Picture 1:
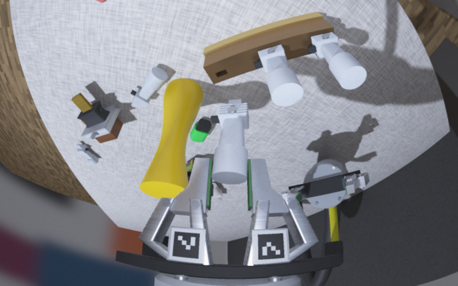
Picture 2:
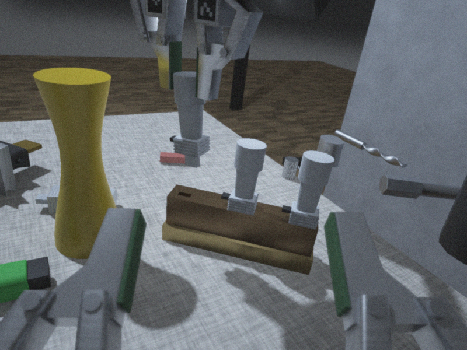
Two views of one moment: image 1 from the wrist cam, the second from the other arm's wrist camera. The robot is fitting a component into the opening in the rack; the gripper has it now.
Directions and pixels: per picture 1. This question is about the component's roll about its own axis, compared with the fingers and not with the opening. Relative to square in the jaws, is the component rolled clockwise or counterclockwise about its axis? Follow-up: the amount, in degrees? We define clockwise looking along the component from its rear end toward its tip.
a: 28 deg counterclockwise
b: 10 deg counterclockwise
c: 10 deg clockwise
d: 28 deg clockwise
b
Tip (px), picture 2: (192, 165)
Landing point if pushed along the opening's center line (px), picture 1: (234, 78)
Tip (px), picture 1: (235, 101)
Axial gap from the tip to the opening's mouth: 0.0299 m

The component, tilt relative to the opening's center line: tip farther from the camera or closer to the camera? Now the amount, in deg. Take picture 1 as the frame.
Closer, 2 deg

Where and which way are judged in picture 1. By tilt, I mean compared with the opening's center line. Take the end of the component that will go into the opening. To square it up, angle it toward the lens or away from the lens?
Away from the lens
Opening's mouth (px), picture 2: (184, 194)

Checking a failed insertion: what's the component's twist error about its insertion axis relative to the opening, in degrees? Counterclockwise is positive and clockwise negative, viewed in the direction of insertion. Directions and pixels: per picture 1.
-14°

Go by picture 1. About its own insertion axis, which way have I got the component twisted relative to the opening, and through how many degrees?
Clockwise, through 14 degrees.
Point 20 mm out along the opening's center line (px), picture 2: (186, 170)
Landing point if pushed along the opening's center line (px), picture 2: (190, 202)

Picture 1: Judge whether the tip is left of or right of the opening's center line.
Right

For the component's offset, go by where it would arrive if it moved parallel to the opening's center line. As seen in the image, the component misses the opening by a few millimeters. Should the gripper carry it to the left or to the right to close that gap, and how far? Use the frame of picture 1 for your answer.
To the left, 10.6 mm
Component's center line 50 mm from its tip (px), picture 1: (230, 161)

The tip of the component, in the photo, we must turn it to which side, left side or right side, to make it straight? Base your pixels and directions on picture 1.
left

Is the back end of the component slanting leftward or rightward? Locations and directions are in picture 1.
It slants leftward.
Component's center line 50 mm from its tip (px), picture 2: (189, 91)

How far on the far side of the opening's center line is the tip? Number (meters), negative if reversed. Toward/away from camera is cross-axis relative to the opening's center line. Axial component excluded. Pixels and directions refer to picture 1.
+0.0057

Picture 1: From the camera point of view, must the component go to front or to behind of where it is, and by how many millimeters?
To front, 5.7 mm
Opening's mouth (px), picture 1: (221, 73)
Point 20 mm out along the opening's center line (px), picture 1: (221, 87)
